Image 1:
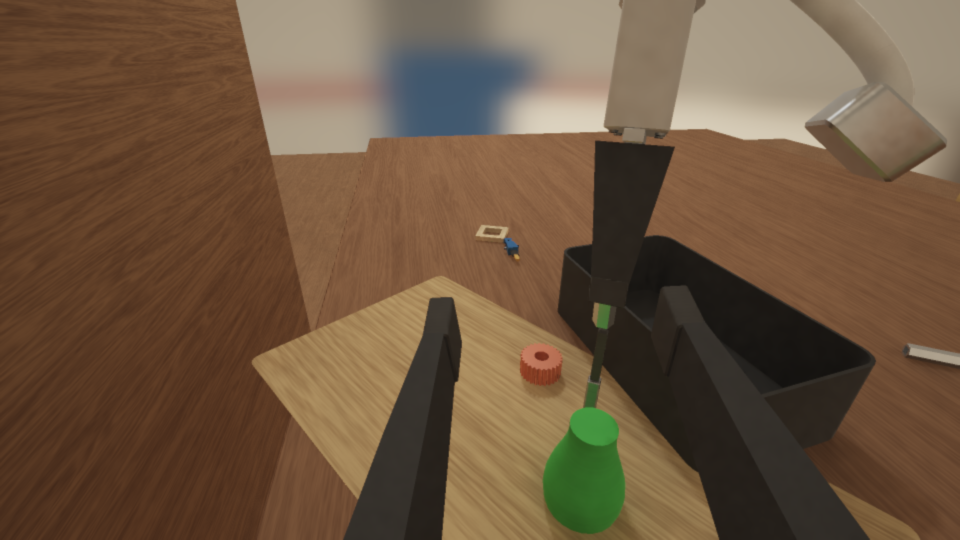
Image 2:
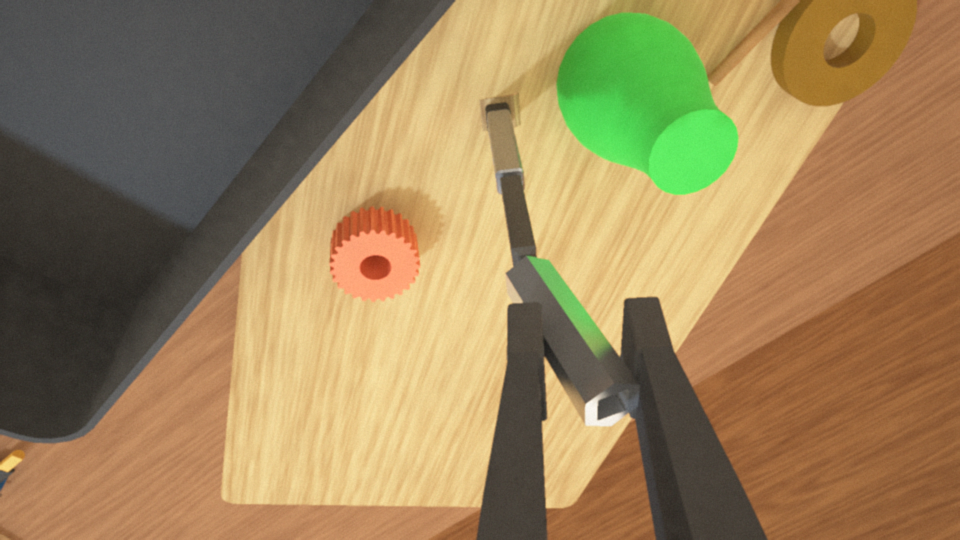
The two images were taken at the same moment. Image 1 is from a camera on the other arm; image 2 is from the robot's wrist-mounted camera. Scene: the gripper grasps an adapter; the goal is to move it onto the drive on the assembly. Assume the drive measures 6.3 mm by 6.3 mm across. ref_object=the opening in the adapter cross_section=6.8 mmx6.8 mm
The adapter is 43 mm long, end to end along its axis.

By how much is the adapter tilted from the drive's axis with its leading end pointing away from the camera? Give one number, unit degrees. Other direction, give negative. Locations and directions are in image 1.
+16
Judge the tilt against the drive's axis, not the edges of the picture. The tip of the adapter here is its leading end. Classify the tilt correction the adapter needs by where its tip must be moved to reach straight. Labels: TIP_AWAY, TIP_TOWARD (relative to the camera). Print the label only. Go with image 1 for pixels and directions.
TIP_TOWARD
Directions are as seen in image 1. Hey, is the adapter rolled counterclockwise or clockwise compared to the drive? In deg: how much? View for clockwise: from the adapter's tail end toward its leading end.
0°
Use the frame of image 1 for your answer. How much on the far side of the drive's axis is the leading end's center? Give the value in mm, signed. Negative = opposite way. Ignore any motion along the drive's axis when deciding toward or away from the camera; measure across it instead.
+0.1
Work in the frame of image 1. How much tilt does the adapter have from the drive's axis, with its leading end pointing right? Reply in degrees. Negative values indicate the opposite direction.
+2
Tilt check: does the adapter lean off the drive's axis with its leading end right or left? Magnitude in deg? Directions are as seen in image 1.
right, 2°
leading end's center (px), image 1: [602, 322]
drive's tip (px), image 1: [603, 329]
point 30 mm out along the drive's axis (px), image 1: [611, 287]
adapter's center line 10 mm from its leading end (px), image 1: [604, 310]
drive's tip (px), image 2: [525, 260]
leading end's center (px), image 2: [527, 275]
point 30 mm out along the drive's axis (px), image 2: [540, 344]
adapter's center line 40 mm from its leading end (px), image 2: [605, 394]
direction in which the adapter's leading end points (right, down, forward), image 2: [-0.33, -0.58, 0.75]
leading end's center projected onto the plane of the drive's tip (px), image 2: [525, 263]
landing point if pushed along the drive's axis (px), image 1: [601, 328]
